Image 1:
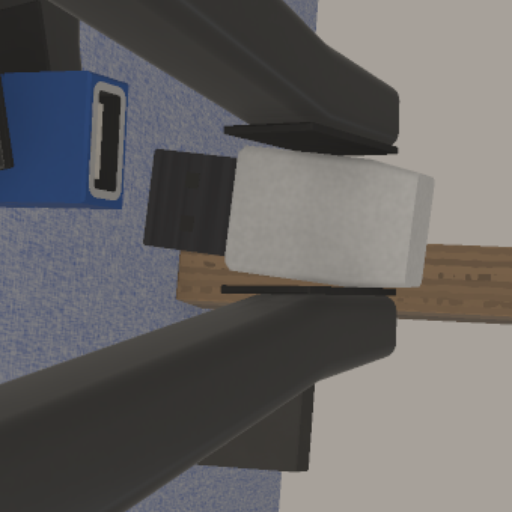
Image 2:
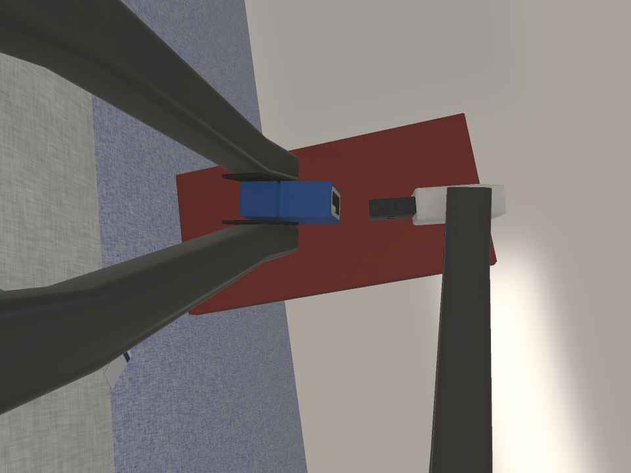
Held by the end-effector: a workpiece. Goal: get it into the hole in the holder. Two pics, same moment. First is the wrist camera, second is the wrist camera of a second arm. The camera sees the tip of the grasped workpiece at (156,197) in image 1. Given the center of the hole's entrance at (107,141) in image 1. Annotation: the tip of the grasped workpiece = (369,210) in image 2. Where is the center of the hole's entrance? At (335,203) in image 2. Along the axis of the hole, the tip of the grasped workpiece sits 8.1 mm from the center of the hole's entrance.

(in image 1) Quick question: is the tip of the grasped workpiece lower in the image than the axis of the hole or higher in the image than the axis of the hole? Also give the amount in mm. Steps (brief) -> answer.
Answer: Tip at (156,197), hole at (107,141)
Gap along the axis ≈ 8.1 mm
Pushed straight in, it lands at (101,197)
Its miss has a component of 55.5 px toward the bottom of the picture
Scale that way ≈ 7.88 px/mm
Offset = 55.5 / 7.88 = 7.0 mm
Final answer: 7.0 mm lower
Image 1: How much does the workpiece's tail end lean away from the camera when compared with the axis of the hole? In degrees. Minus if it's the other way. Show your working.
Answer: Tip at (156,197)
30 mm back along its center line: (384,226)
If it were straight, that would be at (379,201)
The difference has a component of 7.2 px further from the camera
At about 3.21 px/mm, that's 7.2 / 3.21 = 2.2 mm
Its tail end leans asin(2.2 / 30) = 4° that way, so its tip points nearer to the camera
Final answer: 4
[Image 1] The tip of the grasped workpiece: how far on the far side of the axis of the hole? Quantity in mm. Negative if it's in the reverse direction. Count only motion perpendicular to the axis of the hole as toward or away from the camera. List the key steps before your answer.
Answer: Image 1: tip at (156,197), hole at (107,141)
Image 2: tip at (369,210), hole at (335,203)
Let g be the gap along the axis, d the offset away from image 1's camera, and s the offset downward in image 1
s ≈ 7.0 mm
In image 1 it looks 5.7 mm out along the axis: 0.83 g + 0.56 d - 0.01 s = 5.7
In image 2 it looks 1.8 mm across the axis (down is positive): -1.0 d + 0.03 s = 1.8
Solving: g = 8.0 mm, d = -1.6 mm
Final answer: -1.6
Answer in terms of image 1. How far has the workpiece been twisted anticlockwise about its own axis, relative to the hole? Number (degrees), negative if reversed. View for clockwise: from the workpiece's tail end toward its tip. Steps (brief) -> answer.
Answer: Across its tip, its midline runs from (150,245) to (162,150)
Matched to the hole, that would run from (149,245) to (162,150)
So it's rolled about 1° anticlockwise
Final answer: 1
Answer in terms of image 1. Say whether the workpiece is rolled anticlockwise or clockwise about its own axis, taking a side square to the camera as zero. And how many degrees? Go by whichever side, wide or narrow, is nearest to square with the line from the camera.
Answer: 1° clockwise
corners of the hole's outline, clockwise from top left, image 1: (98,89), (121,96), (116,192), (93,188)
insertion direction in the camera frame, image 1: [-0.93, -0.03, 0.37]
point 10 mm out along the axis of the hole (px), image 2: (374,203)
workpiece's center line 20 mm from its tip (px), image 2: (444,205)
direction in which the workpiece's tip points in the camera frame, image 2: [-0.99, 0.06, 0.09]
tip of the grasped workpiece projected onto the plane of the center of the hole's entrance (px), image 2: (339,210)
